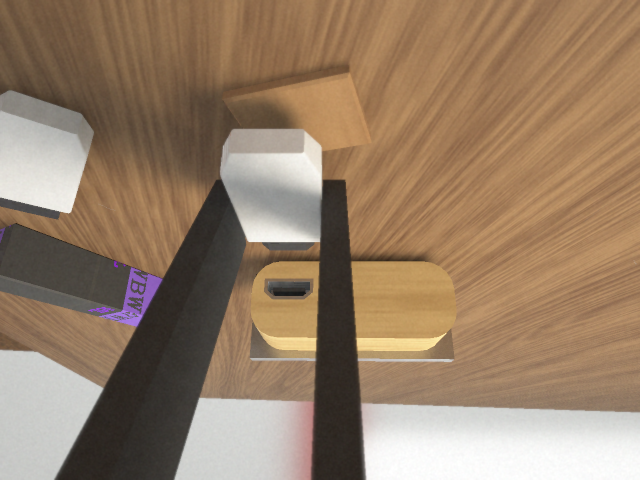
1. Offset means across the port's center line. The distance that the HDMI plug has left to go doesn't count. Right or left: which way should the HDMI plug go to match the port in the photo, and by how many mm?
Left, 3 mm
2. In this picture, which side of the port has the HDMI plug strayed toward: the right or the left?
It has strayed toward the right.
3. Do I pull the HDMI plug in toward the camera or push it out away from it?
Push it out away from the camera, 1 mm.
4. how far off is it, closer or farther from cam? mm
closer, 1 mm
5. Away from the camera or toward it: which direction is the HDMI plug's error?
Toward the camera.
